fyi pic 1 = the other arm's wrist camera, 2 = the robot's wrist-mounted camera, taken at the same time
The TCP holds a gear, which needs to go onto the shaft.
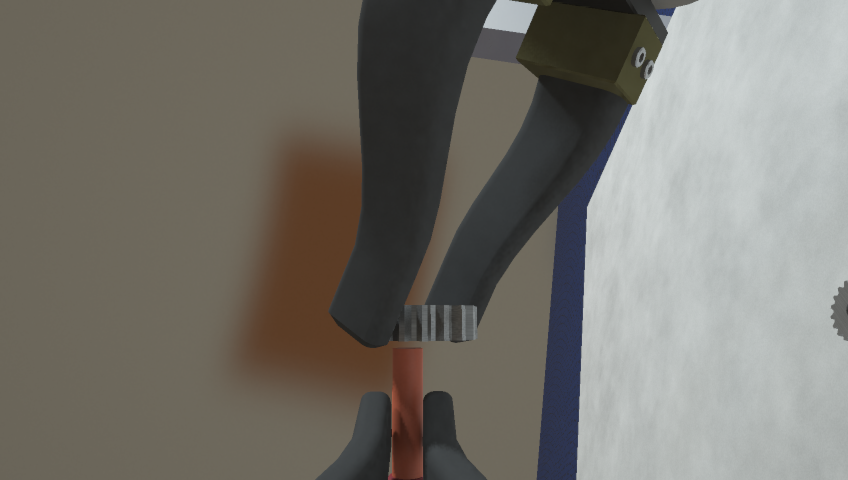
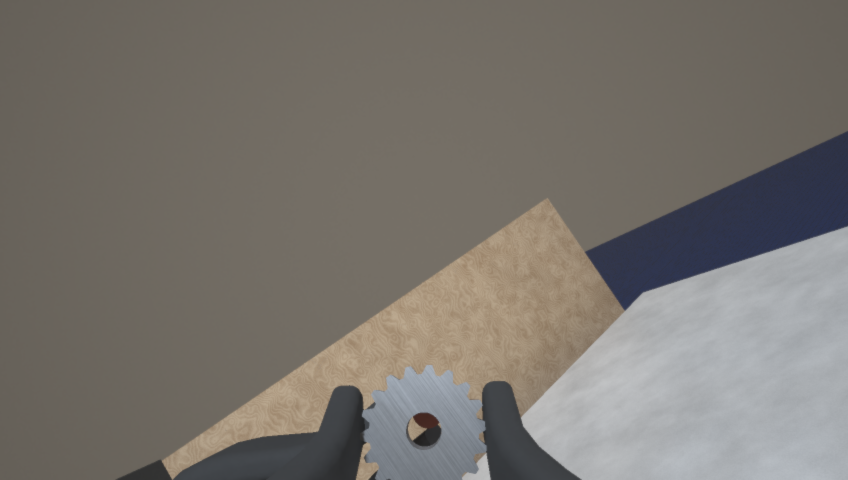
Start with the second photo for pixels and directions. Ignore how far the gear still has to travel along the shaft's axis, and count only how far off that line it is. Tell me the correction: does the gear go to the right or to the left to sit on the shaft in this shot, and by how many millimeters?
To the right, 0.6 millimeters
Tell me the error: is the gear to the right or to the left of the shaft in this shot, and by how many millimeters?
To the left, 0.6 millimeters
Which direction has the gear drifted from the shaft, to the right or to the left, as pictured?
It has drifted to the left.
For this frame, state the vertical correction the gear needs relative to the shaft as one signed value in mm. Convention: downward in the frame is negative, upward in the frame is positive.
+3.6 mm
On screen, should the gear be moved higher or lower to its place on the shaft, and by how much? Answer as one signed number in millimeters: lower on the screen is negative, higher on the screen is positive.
+3.6 mm
